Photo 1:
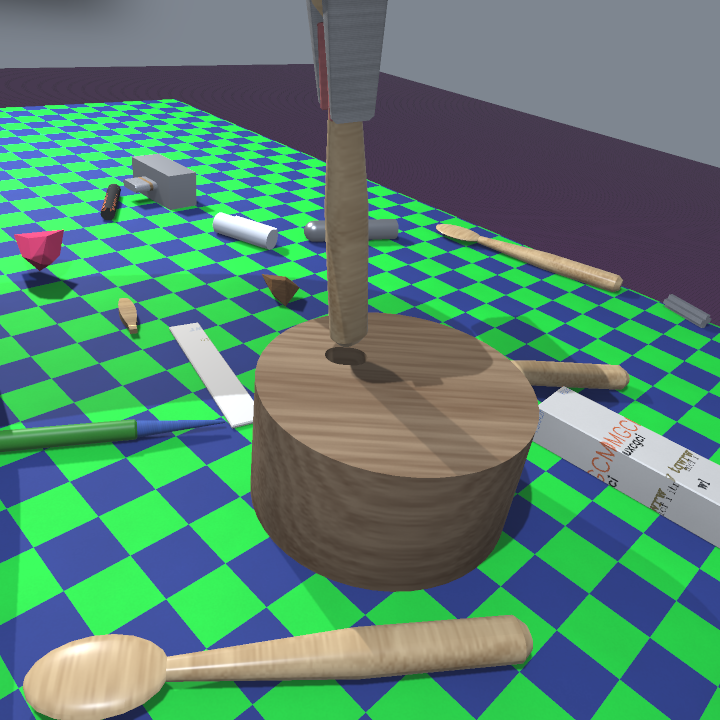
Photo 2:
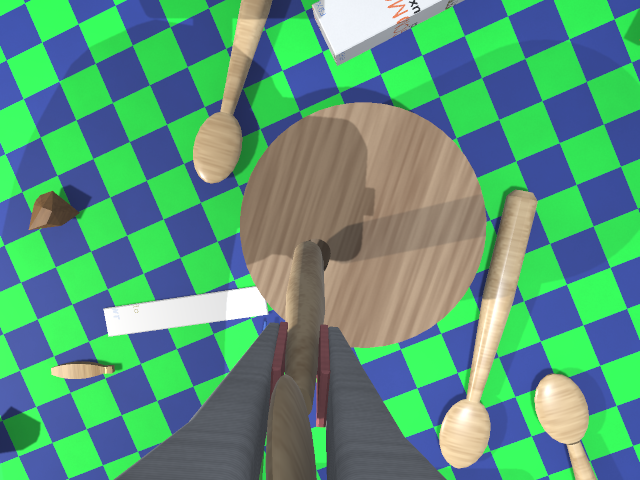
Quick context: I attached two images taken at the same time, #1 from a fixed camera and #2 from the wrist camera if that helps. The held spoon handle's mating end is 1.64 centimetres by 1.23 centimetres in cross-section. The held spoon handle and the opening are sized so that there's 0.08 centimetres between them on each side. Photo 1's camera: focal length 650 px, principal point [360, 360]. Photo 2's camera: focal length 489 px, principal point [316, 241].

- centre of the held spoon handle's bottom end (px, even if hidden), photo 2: [308, 256]
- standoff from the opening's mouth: 6.3 mm
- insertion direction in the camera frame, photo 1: [-0.12, 0.84, 0.53]

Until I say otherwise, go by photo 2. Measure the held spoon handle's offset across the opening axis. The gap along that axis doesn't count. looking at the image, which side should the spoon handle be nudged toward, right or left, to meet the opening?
right
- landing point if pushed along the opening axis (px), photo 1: [347, 353]
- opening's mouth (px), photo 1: [346, 356]

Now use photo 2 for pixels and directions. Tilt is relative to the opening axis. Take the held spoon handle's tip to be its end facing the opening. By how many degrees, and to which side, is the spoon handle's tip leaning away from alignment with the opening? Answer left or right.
4.6 degrees, left

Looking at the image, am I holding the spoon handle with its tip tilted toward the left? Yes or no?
Yes

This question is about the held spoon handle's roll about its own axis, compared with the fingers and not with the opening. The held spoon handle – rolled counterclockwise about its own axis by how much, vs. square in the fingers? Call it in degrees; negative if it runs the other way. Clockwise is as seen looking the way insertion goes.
16.9
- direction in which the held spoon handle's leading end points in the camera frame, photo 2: [0.00, -0.23, 0.97]
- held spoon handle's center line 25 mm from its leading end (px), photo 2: [307, 272]
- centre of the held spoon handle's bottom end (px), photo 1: [348, 340]
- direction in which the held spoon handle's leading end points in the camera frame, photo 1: [0.00, 0.77, 0.64]
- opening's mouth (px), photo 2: [314, 257]

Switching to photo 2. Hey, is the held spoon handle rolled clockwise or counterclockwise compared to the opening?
counterclockwise
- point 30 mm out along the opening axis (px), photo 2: [308, 265]
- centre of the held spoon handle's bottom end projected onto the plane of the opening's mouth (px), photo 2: [310, 255]

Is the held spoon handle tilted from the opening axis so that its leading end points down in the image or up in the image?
up

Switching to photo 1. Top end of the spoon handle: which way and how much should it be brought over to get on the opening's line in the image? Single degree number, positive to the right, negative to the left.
6.6°
